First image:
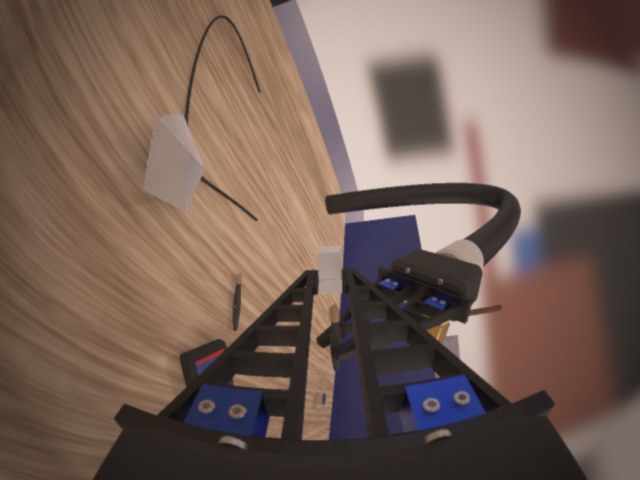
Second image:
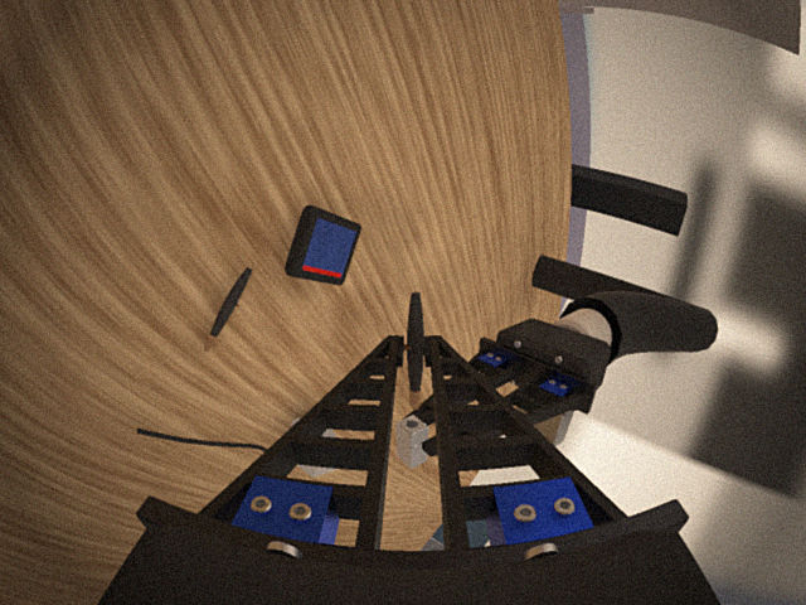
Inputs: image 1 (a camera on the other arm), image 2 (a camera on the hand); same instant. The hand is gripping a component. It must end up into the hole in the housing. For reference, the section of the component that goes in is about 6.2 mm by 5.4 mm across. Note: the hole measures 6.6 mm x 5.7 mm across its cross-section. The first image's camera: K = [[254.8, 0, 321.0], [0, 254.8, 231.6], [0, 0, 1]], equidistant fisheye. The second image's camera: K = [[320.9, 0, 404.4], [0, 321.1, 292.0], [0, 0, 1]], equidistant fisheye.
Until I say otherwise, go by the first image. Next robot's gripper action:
Roll the component 9° counterclockwise, as seen from its back end. Move the component 1.9 mm left. Then slide it straight in.
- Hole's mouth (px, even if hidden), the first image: (330, 289)
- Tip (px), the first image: (334, 305)
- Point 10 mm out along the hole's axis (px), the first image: (331, 304)
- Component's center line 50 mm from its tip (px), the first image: (336, 365)
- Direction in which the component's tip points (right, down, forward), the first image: [-0.05, -0.96, -0.27]
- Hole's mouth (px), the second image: (412, 424)
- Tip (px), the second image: (415, 408)
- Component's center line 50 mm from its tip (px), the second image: (415, 303)
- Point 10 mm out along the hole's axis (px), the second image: (412, 407)
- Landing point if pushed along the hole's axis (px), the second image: (414, 426)
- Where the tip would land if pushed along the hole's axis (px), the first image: (334, 289)
